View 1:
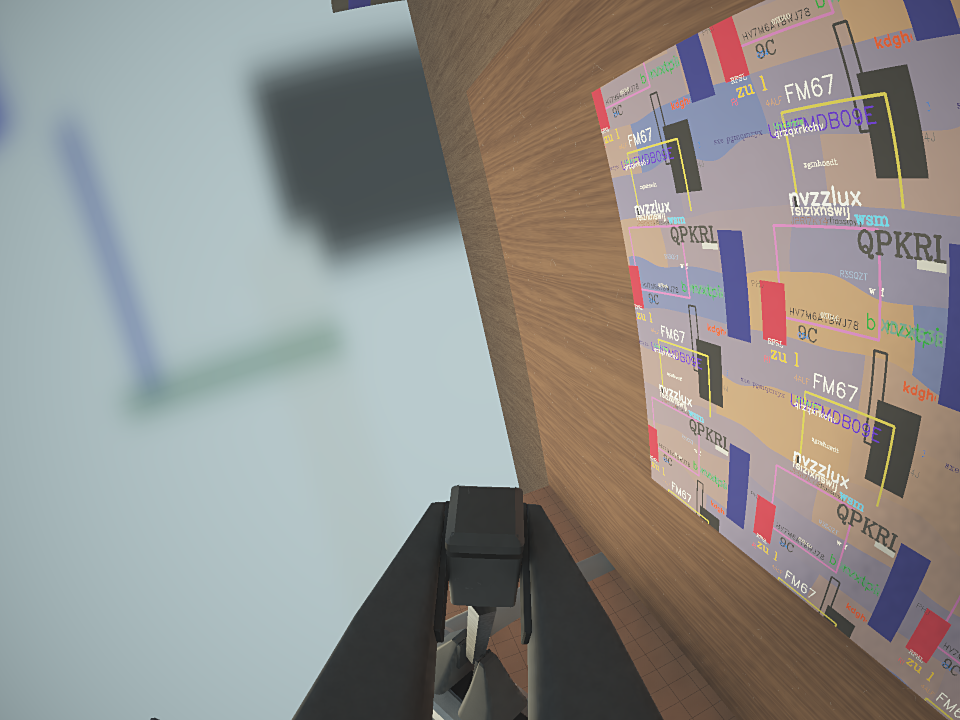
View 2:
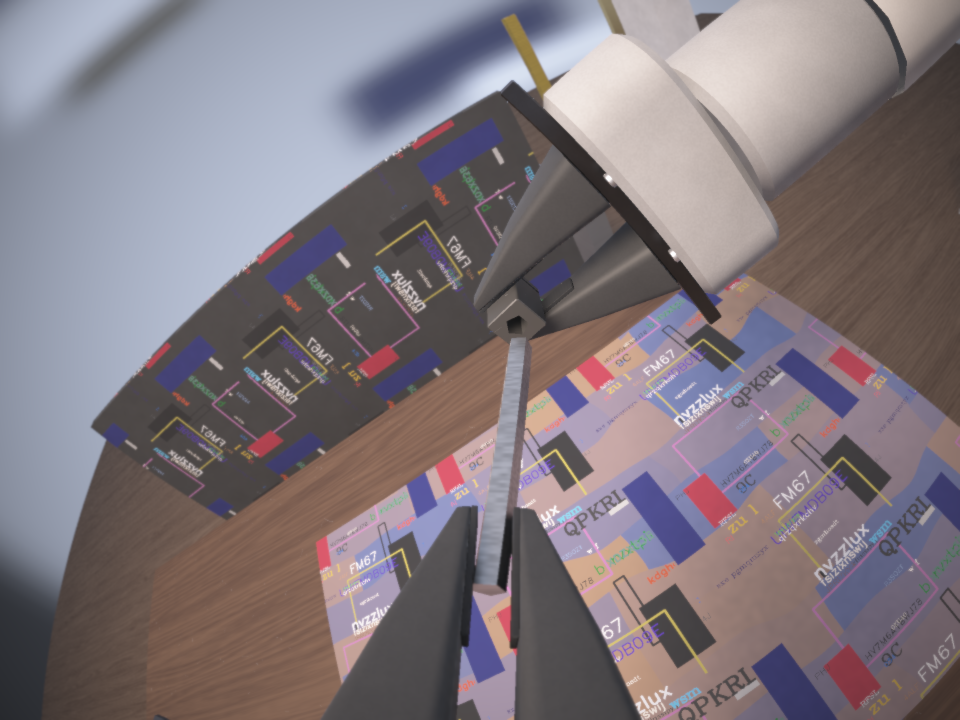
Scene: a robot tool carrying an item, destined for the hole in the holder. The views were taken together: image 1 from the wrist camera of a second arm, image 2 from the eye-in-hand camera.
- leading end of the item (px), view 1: (483, 602)
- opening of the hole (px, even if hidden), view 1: (484, 579)
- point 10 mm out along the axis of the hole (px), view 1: (483, 598)
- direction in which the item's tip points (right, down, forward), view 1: [0.04, -0.74, -0.67]
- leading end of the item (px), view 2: (520, 345)
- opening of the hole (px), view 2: (517, 325)
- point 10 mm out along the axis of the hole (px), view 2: (519, 341)
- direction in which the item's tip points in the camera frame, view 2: [0.14, -0.66, 0.74]
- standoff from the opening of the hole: 12.4 mm
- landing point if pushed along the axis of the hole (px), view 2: (517, 325)
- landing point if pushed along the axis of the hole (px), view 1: (484, 579)
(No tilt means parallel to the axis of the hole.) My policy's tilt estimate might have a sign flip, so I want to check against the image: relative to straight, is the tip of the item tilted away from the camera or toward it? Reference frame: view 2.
The tip is tilted toward the camera.
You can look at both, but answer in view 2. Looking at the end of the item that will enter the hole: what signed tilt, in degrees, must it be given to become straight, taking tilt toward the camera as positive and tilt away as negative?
-5°
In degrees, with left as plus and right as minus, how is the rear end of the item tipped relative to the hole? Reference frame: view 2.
+9°
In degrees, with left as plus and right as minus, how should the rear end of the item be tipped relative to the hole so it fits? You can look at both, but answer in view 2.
-9°
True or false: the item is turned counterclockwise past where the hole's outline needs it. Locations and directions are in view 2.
False
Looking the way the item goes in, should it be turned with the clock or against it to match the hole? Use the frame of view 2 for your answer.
Against it
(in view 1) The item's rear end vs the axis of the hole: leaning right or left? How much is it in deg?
2 deg left
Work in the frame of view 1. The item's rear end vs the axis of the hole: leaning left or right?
left
